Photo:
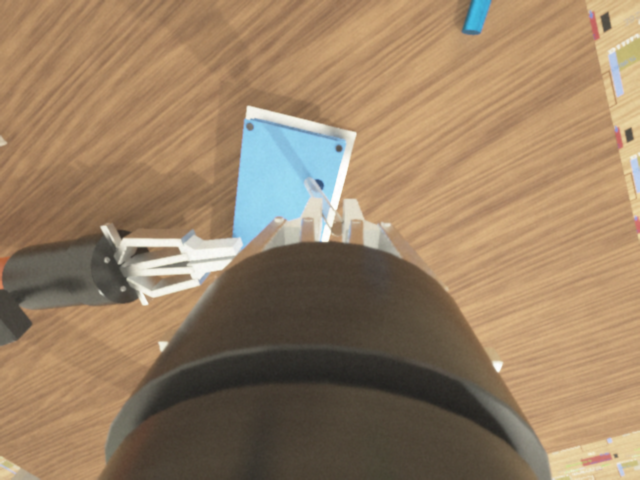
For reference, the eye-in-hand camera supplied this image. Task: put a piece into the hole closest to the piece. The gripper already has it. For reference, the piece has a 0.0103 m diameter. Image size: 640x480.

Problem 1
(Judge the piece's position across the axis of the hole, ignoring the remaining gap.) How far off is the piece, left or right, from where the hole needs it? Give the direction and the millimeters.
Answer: 7.4 mm left
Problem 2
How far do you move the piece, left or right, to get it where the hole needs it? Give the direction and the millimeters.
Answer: 7.4 mm right
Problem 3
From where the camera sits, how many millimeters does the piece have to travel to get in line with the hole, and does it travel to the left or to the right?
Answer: 7.4 mm, to the right
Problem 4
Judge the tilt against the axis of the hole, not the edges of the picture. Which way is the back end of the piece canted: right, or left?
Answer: It's canted right.
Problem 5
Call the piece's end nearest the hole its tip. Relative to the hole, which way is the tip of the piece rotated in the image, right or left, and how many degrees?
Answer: Left, 14 degrees
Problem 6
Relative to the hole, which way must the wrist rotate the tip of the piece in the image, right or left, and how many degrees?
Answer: Right, 14 degrees
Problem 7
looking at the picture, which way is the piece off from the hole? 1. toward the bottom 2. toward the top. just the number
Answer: 2
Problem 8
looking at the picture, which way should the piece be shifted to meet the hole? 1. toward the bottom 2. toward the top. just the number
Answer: 1
